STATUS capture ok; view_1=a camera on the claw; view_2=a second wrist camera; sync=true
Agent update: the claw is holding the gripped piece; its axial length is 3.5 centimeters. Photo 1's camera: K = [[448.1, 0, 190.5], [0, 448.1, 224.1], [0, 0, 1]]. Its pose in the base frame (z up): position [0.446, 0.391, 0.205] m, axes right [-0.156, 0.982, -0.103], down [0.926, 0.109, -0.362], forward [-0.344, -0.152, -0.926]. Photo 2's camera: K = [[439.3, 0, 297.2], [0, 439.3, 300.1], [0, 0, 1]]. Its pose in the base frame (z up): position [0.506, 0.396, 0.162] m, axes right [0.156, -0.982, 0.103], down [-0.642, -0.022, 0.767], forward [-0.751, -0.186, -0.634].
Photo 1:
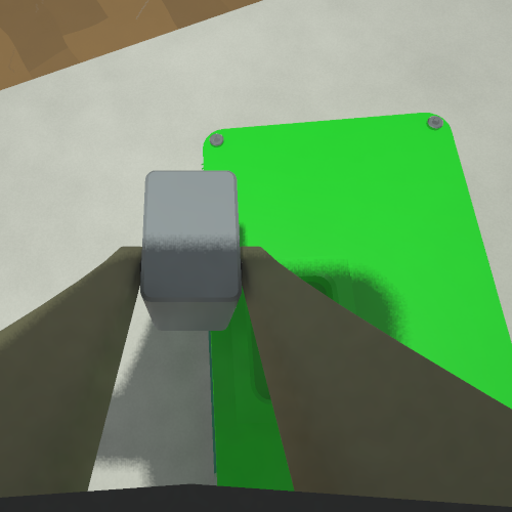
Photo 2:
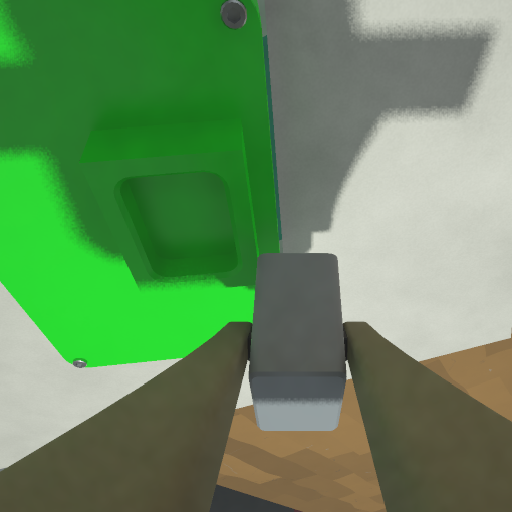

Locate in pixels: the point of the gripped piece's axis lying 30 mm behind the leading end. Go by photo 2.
(297, 386)
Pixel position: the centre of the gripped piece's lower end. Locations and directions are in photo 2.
(297, 289)
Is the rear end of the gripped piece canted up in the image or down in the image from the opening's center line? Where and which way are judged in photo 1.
Up
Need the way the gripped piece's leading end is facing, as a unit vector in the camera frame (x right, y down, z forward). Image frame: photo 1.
[0.00, 0.39, 0.92]
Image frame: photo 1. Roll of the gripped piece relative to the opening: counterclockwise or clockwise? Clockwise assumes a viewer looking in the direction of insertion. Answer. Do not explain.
Clockwise
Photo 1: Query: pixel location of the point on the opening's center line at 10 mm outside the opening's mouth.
(299, 329)
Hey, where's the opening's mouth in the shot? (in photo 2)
(184, 233)
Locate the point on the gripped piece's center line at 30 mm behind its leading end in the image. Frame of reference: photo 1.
(191, 239)
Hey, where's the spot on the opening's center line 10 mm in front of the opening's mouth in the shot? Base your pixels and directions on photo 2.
(182, 260)
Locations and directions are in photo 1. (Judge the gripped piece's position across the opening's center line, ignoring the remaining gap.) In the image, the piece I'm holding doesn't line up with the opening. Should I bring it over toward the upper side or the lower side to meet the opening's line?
lower
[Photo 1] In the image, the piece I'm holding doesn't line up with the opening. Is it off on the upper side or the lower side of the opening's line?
upper
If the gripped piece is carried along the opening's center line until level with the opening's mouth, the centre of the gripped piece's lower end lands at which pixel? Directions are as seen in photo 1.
(194, 284)
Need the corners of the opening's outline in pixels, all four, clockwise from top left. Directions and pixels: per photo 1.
(247, 278), (330, 273), (348, 397), (256, 400)
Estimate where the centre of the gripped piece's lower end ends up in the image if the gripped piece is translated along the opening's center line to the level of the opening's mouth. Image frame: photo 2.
(294, 265)
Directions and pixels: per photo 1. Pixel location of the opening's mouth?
(294, 334)
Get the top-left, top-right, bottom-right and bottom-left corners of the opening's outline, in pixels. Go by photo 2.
(114, 182), (221, 173), (240, 273), (155, 281)
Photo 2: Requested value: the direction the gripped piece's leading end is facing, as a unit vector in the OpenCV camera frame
[0.00, -0.79, 0.62]
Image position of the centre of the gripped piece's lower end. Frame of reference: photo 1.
(191, 277)
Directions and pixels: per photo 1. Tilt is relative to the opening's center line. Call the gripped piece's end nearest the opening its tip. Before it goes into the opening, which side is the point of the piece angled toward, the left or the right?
It's angled toward the left.
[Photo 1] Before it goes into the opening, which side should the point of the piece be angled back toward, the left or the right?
It should be angled back toward the right.
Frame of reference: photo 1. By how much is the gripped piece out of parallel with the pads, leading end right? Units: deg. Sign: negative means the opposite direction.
0
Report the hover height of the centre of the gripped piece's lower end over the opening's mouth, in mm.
9.2 mm
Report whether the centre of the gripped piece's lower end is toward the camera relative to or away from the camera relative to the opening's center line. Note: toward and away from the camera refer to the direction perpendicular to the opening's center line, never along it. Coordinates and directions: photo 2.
Away
